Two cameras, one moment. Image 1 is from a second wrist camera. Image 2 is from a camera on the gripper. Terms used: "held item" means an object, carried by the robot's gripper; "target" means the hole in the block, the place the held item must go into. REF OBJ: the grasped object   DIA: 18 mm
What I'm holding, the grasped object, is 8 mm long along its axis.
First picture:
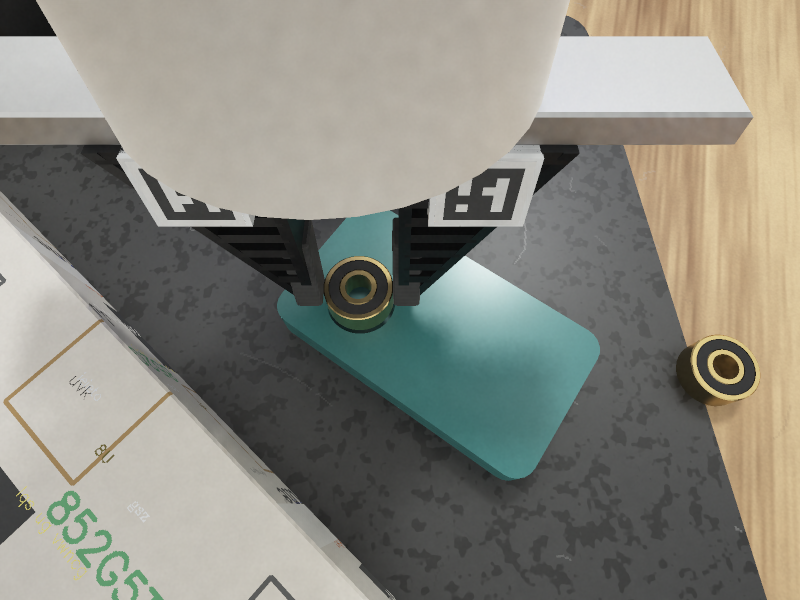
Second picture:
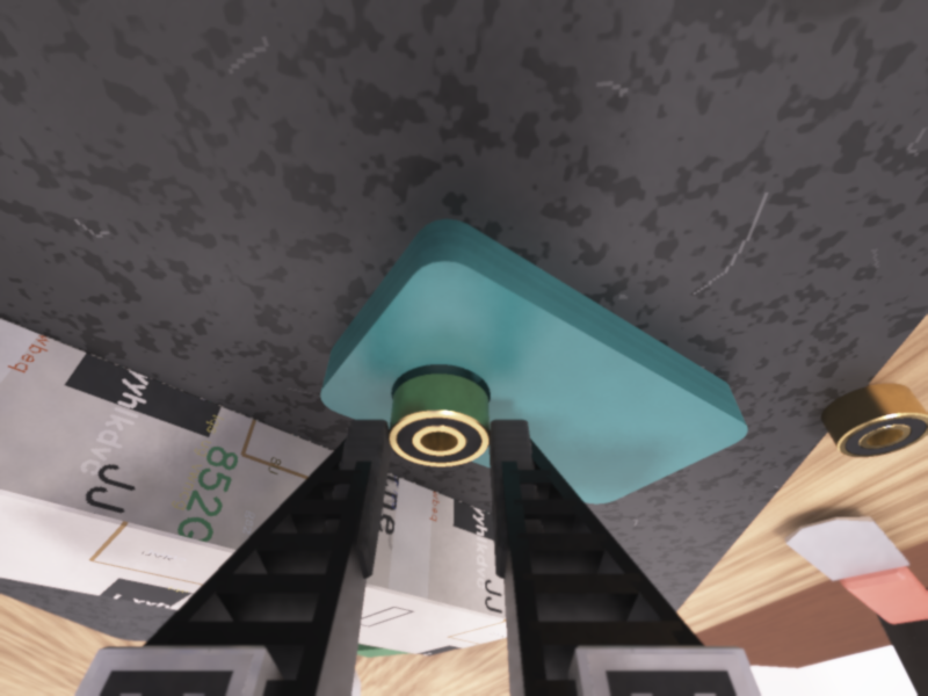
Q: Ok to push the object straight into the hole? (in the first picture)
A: Yes. It's lined up and straight, so slide it straight in.
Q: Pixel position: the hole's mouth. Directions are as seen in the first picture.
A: x=361, y=300
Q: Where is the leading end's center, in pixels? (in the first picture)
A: x=360, y=298
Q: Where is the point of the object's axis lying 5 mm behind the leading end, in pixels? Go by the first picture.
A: x=359, y=291
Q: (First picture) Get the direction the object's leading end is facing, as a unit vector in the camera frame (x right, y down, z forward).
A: [0.00, 0.38, 0.93]
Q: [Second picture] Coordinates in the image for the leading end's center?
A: x=440, y=404
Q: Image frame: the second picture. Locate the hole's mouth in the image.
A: x=441, y=396
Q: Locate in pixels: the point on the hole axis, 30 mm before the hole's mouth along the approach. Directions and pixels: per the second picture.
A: x=434, y=556
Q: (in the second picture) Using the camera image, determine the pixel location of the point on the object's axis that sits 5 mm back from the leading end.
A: x=439, y=426
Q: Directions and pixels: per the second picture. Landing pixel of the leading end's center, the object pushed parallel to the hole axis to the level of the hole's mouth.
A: x=441, y=396
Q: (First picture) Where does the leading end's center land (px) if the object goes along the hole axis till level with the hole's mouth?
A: x=361, y=301
